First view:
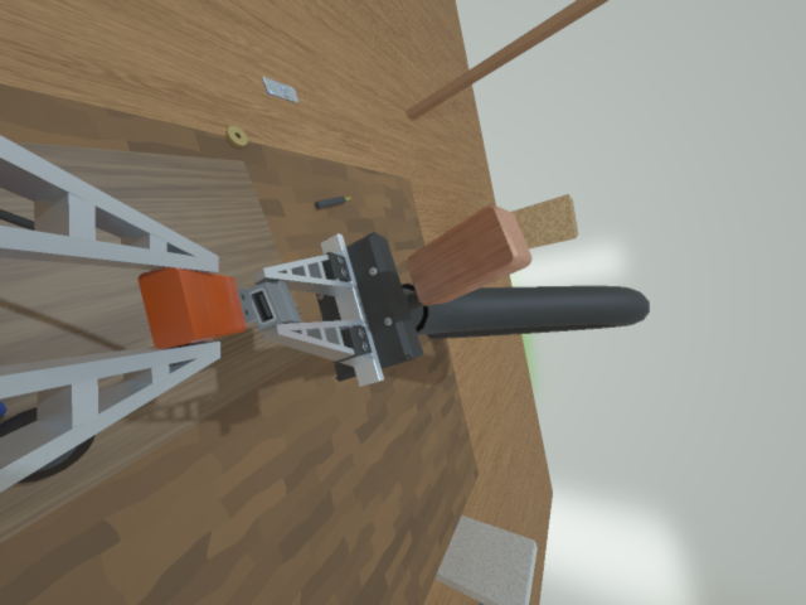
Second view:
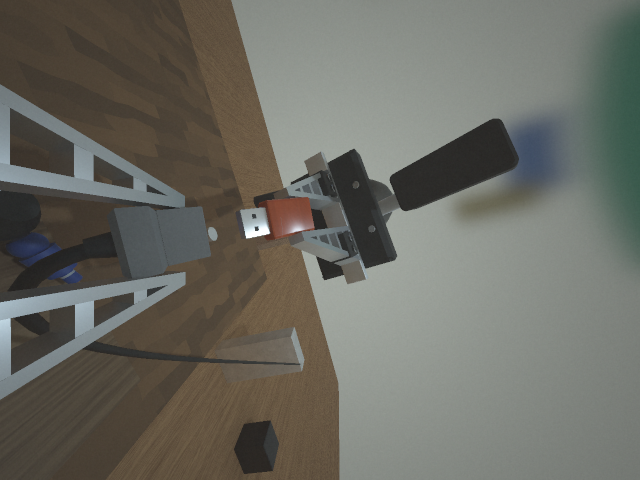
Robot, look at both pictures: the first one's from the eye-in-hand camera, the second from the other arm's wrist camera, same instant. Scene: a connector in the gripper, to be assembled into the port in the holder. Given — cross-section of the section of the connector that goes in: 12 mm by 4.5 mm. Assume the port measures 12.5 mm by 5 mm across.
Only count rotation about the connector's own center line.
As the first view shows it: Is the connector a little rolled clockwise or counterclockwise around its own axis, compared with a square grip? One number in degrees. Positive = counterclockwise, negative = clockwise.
12
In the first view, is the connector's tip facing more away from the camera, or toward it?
Away
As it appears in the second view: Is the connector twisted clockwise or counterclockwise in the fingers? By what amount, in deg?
Clockwise, 12°
